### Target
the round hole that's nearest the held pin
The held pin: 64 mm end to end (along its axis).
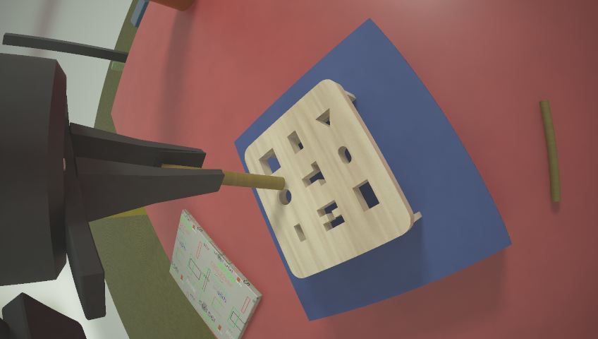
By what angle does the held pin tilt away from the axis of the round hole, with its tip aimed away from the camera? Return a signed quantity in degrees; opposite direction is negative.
-21
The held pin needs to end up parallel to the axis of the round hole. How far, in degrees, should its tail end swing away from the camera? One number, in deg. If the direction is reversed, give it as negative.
-21
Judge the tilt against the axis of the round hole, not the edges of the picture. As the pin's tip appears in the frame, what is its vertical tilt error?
Tip tilted down
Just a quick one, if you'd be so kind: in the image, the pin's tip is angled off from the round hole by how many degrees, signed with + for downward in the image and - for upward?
+9°
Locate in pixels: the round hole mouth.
(284, 196)
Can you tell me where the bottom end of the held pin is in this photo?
(281, 183)
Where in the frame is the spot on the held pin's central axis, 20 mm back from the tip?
(247, 180)
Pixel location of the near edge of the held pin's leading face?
(285, 182)
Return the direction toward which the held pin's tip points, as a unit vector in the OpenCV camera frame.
[0.85, 0.11, 0.51]
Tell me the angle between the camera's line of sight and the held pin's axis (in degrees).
62
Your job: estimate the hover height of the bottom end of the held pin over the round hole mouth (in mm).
2
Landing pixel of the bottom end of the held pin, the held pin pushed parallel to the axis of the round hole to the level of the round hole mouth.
(283, 183)
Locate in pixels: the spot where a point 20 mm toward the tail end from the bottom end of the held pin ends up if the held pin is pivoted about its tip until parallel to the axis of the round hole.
(255, 185)
